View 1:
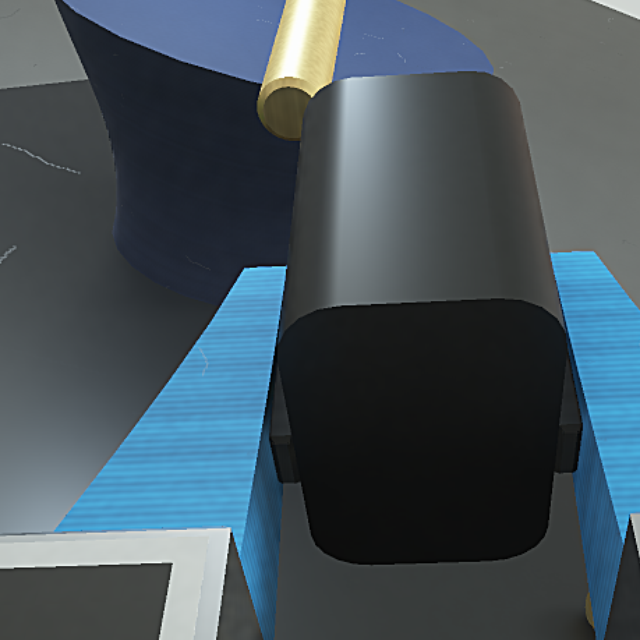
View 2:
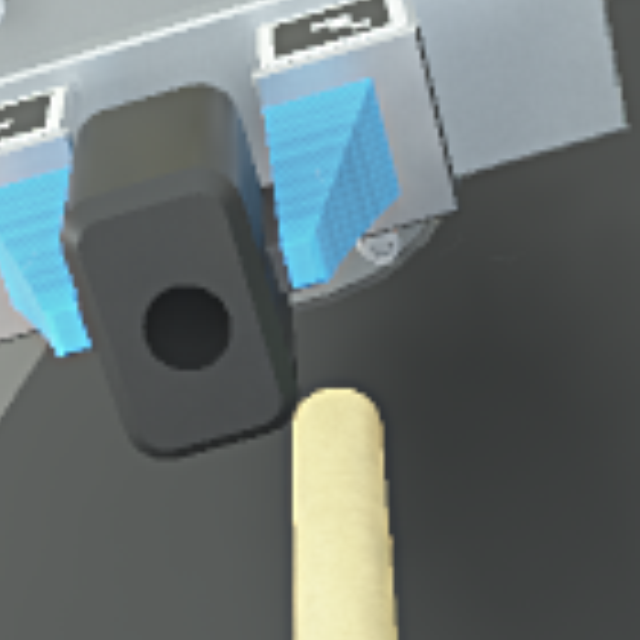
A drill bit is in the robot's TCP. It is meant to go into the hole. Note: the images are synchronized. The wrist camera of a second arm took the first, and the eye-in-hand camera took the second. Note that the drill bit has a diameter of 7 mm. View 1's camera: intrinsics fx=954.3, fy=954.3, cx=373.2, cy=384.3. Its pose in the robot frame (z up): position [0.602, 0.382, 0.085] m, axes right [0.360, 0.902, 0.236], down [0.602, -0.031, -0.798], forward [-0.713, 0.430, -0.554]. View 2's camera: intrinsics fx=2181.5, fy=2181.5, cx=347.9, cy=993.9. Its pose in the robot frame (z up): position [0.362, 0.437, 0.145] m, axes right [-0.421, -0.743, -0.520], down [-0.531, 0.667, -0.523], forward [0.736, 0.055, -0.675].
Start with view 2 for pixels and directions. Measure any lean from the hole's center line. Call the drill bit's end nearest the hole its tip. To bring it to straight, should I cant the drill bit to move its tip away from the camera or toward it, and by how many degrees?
Tip away from the camera, 3°
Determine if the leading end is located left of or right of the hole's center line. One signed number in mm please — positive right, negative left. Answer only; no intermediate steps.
12.1
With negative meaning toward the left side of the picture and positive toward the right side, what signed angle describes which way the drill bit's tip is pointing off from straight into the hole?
+2°
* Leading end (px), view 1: (290,112)
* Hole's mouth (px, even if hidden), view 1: (410,207)
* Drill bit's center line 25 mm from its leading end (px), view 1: (313,12)
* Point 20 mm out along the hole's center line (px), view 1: (406,86)
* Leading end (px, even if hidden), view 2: (336,425)
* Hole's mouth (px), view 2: (187,328)
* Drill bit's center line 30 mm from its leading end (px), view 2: (345,621)
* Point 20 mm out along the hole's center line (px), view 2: (185,421)
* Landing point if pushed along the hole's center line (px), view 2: (325,324)
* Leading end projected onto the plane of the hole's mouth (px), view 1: (274,244)
